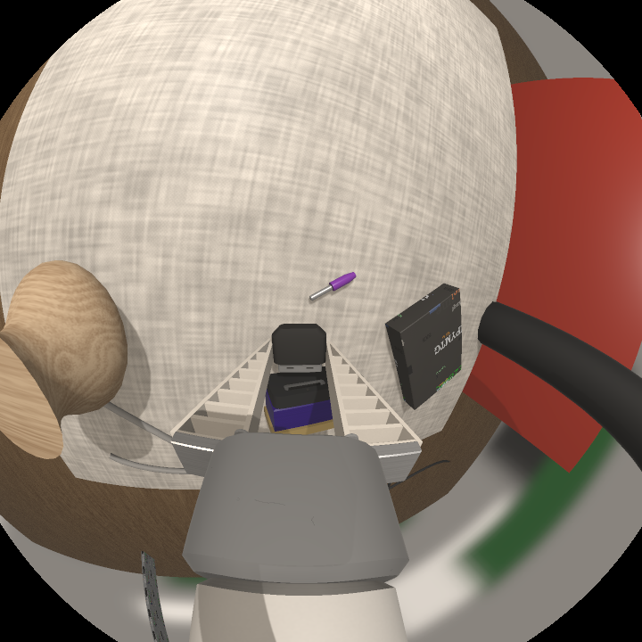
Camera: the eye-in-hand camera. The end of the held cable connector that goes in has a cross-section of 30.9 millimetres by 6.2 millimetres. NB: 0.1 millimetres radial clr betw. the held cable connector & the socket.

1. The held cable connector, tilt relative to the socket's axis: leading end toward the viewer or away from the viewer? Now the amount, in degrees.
2° away
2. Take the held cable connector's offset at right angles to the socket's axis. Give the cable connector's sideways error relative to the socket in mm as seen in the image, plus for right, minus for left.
-4 mm
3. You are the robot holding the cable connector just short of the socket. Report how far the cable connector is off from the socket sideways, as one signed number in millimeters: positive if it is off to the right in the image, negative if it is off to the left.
-4 mm
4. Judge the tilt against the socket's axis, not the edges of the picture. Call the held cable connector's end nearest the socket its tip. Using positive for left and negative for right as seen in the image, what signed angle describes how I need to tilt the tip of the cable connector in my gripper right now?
4°
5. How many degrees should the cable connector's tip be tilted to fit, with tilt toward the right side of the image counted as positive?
-4°
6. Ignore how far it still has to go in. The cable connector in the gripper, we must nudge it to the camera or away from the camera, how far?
To the camera, 2 mm.
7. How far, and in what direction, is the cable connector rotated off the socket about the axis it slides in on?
19 degrees clockwise
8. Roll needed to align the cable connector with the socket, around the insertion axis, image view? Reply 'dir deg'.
ccw 19
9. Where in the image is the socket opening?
(304, 384)
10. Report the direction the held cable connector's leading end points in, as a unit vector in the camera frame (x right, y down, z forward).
[-0.02, 0.93, 0.38]
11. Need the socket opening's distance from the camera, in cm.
17.5 cm
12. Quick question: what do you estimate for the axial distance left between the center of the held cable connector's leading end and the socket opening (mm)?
11
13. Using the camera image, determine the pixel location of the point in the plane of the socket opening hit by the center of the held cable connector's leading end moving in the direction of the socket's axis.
(299, 382)
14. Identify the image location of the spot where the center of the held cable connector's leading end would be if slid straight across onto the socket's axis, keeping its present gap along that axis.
(305, 372)
